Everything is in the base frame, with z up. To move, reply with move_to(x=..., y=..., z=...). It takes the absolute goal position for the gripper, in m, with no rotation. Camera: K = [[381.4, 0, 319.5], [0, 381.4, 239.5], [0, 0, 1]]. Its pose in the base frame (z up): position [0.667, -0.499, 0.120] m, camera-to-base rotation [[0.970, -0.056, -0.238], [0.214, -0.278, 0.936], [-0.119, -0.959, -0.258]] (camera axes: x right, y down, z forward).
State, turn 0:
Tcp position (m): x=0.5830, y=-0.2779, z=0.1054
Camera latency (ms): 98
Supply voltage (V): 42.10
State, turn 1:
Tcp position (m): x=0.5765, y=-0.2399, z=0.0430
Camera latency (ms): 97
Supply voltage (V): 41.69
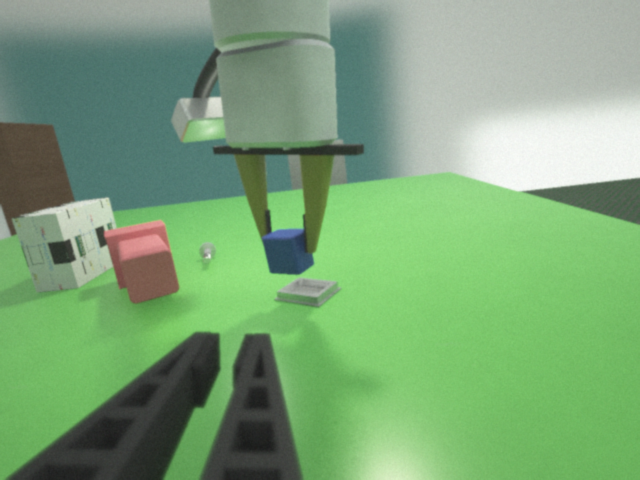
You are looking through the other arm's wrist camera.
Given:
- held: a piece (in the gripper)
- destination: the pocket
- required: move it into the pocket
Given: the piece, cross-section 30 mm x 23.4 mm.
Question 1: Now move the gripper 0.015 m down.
move_to(x=0.5765, y=-0.2399, z=0.0280)
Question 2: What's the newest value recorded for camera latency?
97 ms
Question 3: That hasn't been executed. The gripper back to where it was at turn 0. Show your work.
Now at x=0.5765, y=-0.2399, z=0.0430
Move by x=0.0065, y=-0.0380, z=0.0624
x: 0.5765 + 0.0065 = 0.5830
y: -0.2399 - 0.0380 = -0.2779
z: 0.0430 + 0.0624 = 0.1054
Answer: move_to(x=0.5830, y=-0.2779, z=0.1054)
